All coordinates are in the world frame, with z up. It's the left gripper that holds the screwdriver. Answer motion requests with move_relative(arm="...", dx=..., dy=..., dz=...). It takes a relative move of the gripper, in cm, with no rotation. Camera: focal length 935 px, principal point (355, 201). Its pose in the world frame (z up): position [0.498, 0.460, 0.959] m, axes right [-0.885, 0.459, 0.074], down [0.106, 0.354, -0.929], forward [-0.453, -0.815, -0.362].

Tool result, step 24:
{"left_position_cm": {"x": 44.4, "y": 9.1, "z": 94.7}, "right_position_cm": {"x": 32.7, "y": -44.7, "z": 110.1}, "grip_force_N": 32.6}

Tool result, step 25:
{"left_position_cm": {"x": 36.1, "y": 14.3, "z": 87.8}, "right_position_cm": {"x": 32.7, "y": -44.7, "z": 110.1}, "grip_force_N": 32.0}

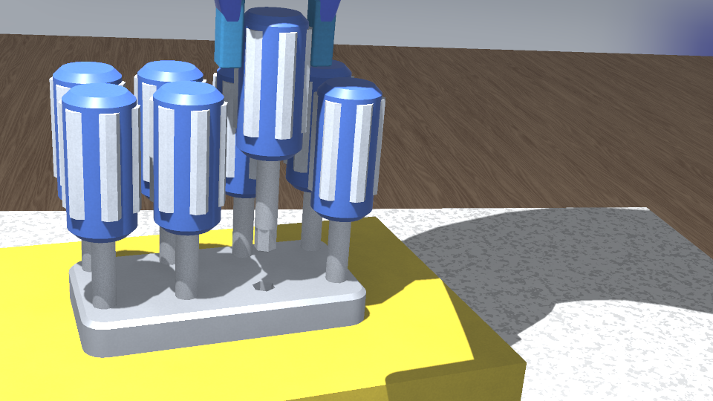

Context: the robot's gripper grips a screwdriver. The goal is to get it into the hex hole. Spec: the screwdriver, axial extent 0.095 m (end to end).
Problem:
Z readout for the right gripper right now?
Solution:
110.1
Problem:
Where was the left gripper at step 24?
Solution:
{"x": 44.4, "y": 9.1, "z": 94.7}
